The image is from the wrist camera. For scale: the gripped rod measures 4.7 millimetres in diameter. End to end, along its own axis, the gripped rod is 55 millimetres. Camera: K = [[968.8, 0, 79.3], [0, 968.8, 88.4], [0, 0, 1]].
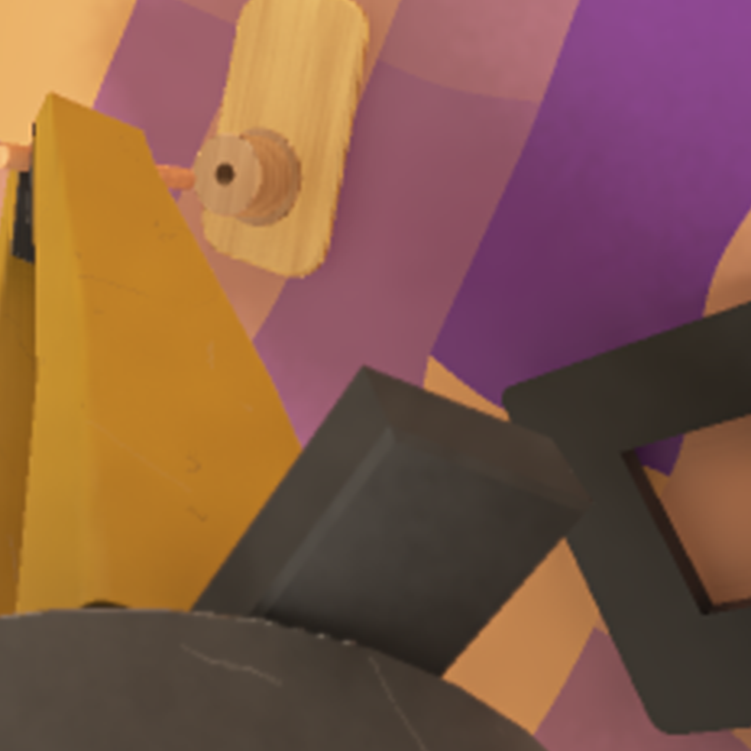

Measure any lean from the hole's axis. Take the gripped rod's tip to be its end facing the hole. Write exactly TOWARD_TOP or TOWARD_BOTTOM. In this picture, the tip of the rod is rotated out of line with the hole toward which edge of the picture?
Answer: TOWARD_BOTTOM

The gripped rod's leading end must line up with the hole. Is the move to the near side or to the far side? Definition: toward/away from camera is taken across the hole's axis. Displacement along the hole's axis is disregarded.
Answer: Near side

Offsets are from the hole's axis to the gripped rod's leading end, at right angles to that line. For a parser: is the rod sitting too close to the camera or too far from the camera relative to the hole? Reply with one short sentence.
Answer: It is too far from the camera.
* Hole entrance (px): [224, 174]
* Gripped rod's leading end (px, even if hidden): [188, 179]
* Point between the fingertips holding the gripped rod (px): [75, 154]
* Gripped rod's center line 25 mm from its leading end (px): [111, 169]
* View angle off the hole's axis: 37°
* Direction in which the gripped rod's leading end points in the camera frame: [0.70, 0.15, 0.70]
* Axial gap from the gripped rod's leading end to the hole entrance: 9.8 mm
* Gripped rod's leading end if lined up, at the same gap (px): [197, 172]
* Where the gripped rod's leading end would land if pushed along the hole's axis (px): [216, 181]
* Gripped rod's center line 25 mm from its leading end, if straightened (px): [109, 174]
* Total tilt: 3°
